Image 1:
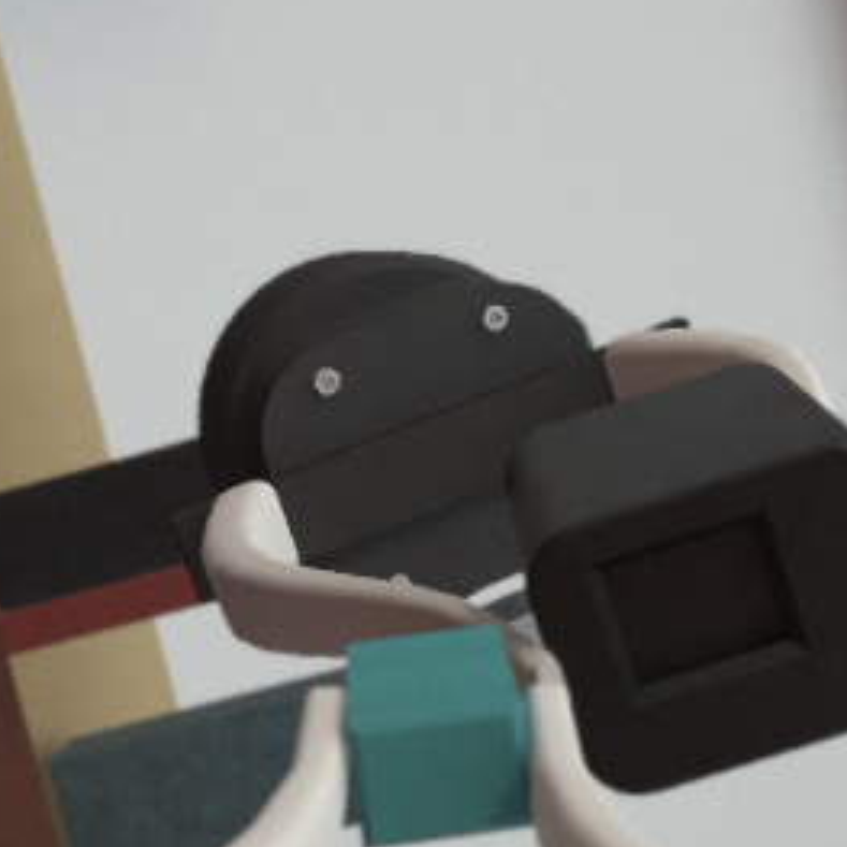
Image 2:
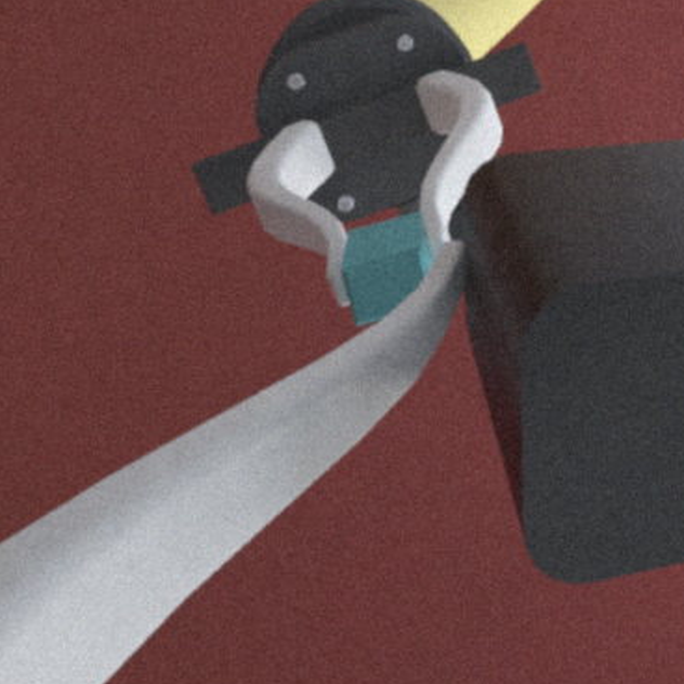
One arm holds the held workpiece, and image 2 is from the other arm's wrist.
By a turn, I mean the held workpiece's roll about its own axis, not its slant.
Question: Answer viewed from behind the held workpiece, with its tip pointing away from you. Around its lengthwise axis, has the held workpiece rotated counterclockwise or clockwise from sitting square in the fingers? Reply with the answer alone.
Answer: counterclockwise
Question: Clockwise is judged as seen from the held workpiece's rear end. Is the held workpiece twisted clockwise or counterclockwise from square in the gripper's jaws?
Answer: counterclockwise
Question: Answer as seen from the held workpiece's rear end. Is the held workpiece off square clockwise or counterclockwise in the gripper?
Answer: counterclockwise
